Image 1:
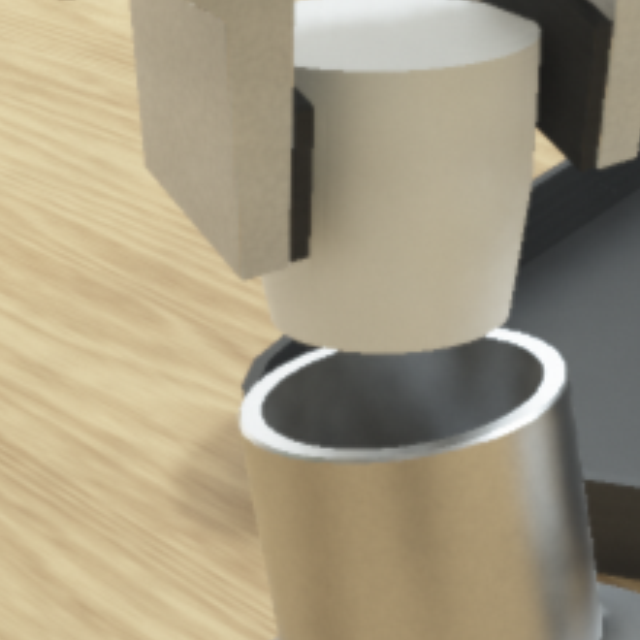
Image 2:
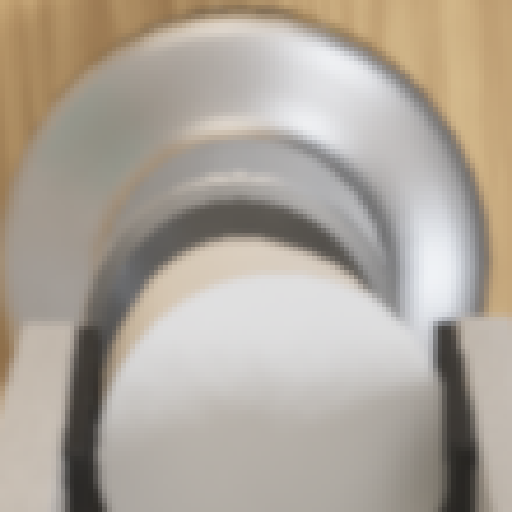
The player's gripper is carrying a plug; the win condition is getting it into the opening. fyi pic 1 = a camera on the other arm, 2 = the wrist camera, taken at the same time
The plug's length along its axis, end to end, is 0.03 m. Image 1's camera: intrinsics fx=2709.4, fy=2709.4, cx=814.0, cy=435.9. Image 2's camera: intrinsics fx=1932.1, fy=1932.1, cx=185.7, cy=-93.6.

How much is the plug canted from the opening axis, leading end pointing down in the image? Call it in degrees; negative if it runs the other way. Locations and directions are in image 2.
-2
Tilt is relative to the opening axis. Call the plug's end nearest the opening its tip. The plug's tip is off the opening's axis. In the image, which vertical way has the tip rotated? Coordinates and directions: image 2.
Up
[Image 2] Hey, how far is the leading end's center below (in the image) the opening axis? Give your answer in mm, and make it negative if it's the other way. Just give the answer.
-0.1
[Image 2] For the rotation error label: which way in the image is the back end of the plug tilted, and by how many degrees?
Right, 7°
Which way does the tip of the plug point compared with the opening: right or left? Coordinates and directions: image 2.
Left
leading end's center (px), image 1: (390, 312)
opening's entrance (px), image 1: (403, 388)
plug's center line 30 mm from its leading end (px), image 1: (381, 35)
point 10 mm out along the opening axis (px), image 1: (389, 302)
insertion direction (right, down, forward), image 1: [0.08, 0.91, 0.41]
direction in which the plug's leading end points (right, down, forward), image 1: [-0.03, 0.93, 0.38]
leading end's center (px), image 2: (240, 355)
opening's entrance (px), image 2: (240, 336)
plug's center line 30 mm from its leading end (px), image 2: (275, 448)
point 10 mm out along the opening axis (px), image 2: (240, 358)
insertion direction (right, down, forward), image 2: [0.04, -0.02, 1.00]
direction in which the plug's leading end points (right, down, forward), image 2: [-0.08, -0.05, 1.00]
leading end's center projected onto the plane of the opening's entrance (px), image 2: (240, 335)
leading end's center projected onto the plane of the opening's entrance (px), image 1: (403, 388)
